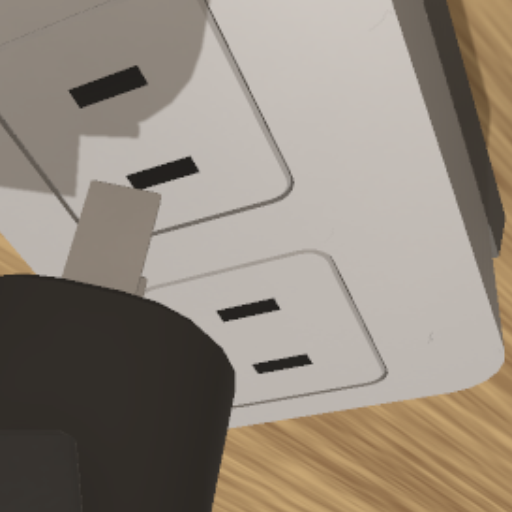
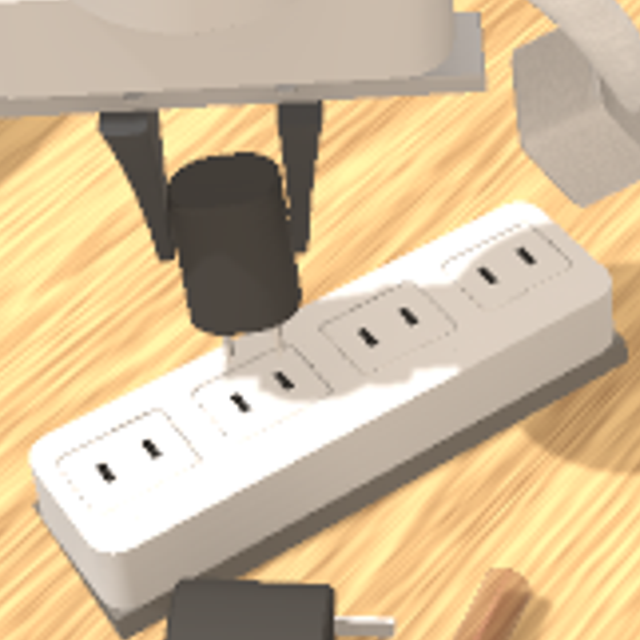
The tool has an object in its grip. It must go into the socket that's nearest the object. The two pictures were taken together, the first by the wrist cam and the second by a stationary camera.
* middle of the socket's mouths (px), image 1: (136, 132)
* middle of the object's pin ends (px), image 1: (121, 233)
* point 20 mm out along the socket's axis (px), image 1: (120, 291)
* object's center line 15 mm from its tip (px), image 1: (83, 367)
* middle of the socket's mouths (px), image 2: (262, 391)
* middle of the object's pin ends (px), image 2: (255, 354)
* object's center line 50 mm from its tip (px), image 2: (224, 190)
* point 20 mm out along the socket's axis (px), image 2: (253, 335)
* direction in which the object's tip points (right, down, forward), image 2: [0.07, 0.87, 0.48]
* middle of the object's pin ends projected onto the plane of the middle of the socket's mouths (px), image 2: (261, 390)
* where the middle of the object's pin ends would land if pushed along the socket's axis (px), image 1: (131, 133)

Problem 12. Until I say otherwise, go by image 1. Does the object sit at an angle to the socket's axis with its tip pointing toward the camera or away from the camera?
toward

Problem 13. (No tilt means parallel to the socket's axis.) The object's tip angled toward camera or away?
toward

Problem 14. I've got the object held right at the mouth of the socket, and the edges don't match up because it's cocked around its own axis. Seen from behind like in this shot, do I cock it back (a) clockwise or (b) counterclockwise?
b

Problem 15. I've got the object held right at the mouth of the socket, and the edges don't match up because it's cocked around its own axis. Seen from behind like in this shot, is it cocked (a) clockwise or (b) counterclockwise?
a

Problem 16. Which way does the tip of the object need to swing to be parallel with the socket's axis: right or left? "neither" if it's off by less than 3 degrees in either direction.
left

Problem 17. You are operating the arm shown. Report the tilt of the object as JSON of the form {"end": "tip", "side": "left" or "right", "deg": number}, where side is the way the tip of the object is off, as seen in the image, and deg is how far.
{"end": "tip", "side": "right", "deg": 8}

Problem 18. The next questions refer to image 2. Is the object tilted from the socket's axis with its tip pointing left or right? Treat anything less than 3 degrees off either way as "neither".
neither
